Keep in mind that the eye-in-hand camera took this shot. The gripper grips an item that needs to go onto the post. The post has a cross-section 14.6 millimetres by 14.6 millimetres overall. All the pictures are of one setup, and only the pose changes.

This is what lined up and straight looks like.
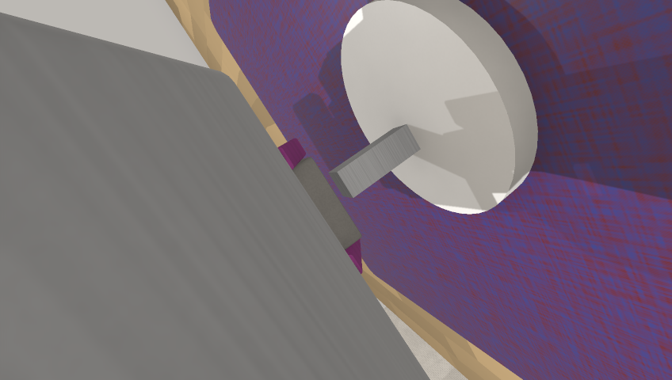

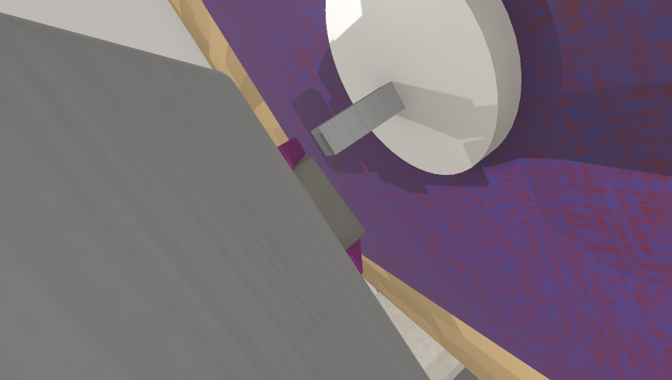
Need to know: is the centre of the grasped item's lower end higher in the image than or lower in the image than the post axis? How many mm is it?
21 mm lower
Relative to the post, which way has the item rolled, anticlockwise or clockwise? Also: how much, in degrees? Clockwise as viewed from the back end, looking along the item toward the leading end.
2° anticlockwise
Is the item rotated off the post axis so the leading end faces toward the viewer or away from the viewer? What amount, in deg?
2° away
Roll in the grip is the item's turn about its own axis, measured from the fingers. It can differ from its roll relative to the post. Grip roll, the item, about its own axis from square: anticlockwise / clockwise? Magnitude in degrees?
0°
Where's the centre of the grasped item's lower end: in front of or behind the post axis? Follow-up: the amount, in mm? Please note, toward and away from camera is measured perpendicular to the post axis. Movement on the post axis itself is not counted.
3 mm behind
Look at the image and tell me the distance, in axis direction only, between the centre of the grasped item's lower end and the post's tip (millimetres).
13

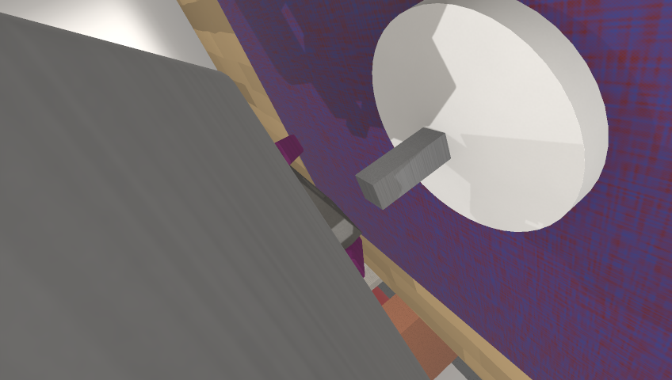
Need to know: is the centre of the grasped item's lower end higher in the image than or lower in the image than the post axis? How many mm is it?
14 mm higher
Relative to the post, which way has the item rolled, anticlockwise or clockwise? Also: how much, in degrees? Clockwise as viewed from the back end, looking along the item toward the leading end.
6° anticlockwise
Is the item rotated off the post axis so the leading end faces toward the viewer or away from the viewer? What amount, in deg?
15° toward
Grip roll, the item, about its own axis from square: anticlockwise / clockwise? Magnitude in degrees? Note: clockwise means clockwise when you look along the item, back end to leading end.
17° clockwise
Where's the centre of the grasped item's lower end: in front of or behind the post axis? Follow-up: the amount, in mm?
10 mm behind
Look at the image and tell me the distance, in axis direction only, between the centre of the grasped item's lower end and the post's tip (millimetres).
17

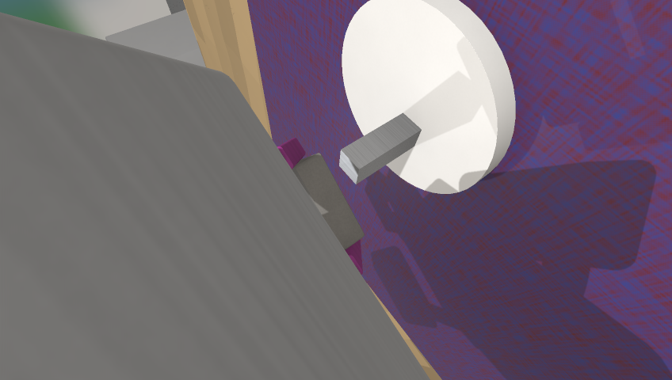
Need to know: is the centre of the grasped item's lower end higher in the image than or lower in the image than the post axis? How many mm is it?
6 mm lower
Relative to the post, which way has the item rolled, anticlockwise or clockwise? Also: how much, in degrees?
34° clockwise
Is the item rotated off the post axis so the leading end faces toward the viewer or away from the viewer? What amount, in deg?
0°
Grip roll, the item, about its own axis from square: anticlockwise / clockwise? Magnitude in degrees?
0°
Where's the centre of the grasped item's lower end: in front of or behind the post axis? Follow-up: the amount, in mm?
4 mm in front
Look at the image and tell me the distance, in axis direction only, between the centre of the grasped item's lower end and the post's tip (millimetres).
19

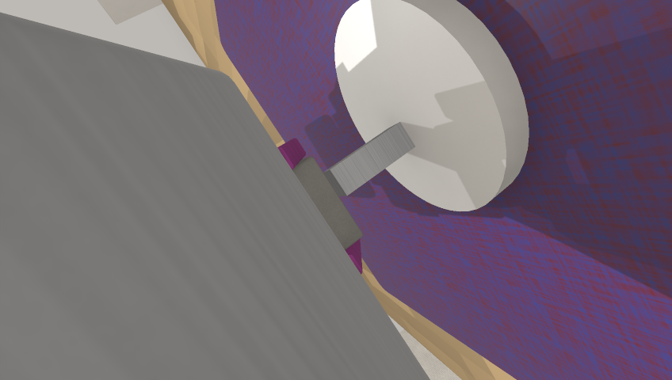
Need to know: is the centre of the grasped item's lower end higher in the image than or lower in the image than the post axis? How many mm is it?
2 mm lower
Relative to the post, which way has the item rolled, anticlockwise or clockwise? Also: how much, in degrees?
5° clockwise
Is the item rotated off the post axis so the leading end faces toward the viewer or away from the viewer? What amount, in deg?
1° away
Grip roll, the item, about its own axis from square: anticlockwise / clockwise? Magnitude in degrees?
0°
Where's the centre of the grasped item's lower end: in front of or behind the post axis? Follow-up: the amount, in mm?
0 mm
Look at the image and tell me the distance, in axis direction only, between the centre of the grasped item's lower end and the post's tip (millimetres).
7

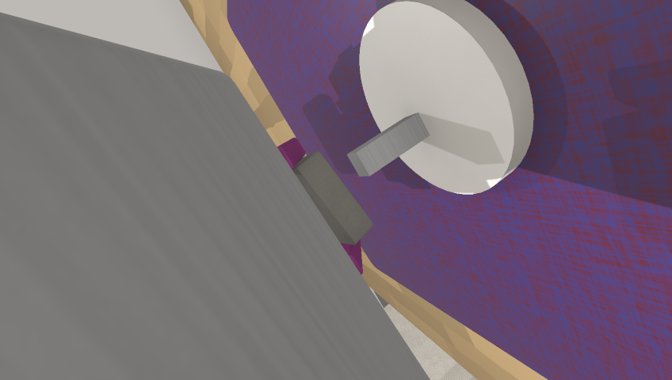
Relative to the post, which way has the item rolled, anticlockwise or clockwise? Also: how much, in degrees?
0°
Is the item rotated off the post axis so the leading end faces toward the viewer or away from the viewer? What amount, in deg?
10° away
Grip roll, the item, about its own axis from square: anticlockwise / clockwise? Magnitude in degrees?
0°
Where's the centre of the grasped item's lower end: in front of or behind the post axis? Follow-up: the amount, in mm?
14 mm in front
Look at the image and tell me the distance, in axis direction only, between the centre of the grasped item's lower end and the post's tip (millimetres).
26

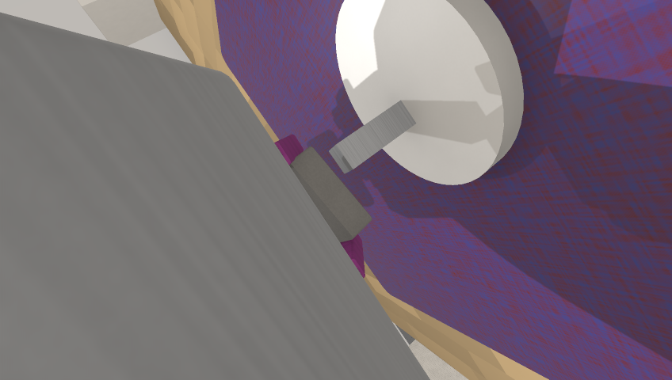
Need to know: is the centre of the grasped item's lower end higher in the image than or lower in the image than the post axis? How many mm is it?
10 mm lower
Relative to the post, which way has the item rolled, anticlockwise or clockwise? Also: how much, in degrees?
3° anticlockwise
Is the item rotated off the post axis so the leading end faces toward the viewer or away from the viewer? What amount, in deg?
9° away
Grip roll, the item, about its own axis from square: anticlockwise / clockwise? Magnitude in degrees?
11° anticlockwise
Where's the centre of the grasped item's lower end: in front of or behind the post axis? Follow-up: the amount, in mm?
3 mm in front
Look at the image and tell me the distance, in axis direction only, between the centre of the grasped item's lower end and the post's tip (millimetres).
16

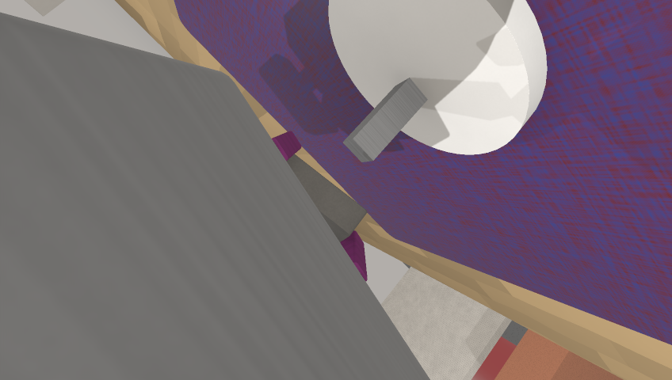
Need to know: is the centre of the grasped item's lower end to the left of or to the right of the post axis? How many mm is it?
2 mm right
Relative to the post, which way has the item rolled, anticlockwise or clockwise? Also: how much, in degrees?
18° anticlockwise
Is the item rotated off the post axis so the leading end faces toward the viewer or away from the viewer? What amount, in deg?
5° away
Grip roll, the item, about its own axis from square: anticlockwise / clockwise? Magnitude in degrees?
20° anticlockwise
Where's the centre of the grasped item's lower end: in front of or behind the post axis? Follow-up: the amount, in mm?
0 mm
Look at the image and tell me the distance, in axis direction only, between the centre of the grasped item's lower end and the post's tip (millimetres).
26
